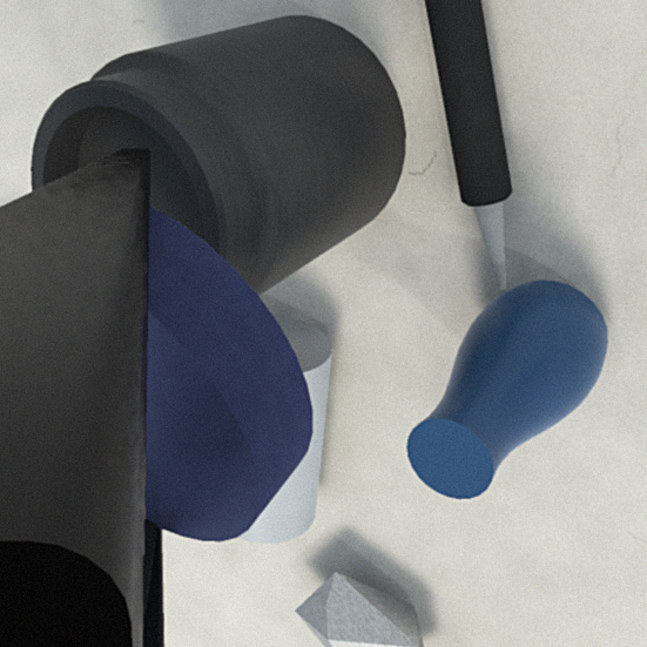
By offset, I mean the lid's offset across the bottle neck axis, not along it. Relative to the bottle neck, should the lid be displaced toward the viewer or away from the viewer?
Away from the viewer

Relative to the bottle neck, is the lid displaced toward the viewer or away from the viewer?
Toward the viewer

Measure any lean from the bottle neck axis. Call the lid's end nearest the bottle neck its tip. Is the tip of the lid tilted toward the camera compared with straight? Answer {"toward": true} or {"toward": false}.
{"toward": true}

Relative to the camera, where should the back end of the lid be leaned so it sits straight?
Toward the camera

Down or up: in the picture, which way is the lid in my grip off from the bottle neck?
down

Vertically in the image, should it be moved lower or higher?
Higher

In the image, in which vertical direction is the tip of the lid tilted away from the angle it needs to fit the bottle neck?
Up

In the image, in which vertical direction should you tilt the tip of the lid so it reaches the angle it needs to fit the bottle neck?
Down

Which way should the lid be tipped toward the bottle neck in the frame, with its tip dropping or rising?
dropping
